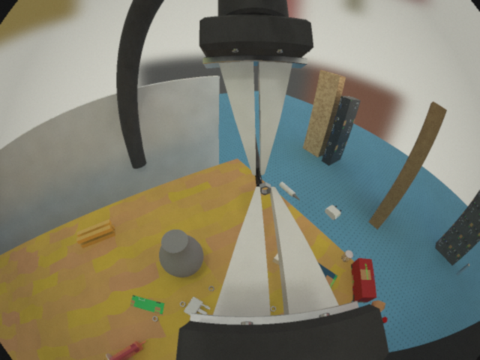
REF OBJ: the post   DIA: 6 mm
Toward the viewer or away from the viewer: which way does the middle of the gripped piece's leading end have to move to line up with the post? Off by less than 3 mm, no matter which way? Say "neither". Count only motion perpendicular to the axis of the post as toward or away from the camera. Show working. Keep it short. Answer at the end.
Leading end at (264, 186), post at (259, 185)
Gap along the axis ≈ 2.8 mm
Pushed straight on, it lands at (264, 184)
Its miss has a component of 0.5 px toward the viewer
Scale that way ≈ 0.84 px/mm
Offset = 0.5 / 0.84 = 0.6 mm
Final answer: neither
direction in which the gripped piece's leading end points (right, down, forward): [0.00, -0.64, 0.77]
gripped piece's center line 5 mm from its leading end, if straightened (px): (265, 190)
